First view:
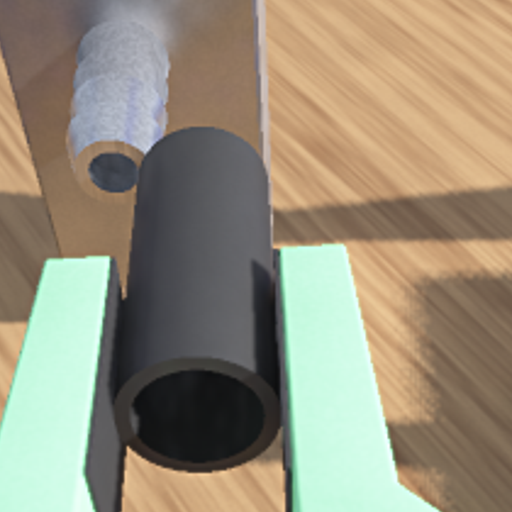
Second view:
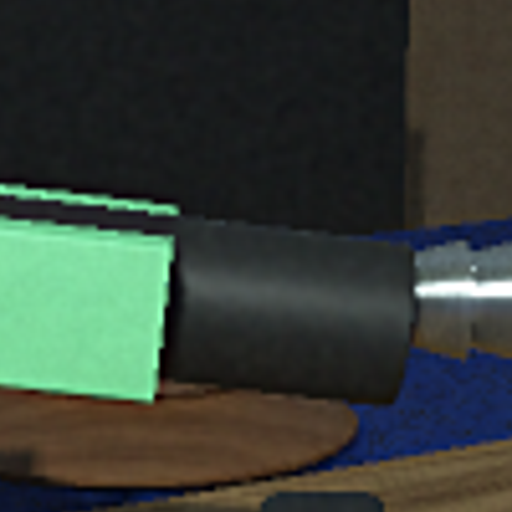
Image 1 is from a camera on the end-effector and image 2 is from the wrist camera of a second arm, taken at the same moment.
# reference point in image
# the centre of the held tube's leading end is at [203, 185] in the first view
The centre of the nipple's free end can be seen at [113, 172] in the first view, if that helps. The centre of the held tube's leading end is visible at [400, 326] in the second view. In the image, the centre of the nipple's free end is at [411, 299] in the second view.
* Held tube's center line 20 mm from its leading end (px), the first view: [201, 265]
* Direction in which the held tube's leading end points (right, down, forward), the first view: [-0.02, -0.75, 0.66]
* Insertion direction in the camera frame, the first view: [-0.03, -0.82, 0.57]
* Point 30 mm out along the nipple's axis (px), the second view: [183, 298]
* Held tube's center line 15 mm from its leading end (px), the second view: [280, 311]
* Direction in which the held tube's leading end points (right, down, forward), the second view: [0.99, 0.12, 0.09]
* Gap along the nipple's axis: 3.1 mm
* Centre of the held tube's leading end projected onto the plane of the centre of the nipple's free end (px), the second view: [425, 326]
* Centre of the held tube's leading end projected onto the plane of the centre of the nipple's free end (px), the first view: [203, 172]

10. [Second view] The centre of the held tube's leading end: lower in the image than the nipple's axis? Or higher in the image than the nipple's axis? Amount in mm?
3.4 mm lower

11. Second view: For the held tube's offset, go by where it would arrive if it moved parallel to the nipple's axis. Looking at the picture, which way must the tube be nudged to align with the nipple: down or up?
Up

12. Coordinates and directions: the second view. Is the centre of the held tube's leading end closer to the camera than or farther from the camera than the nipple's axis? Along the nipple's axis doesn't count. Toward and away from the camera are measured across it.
Closer

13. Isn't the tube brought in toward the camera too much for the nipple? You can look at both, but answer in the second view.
Yes

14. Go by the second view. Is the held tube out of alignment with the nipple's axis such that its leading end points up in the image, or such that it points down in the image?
Down

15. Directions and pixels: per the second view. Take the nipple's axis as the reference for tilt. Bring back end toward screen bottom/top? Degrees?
Toward screen bottom, 7°

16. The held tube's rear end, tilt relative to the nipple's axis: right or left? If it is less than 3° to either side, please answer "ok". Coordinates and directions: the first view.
ok
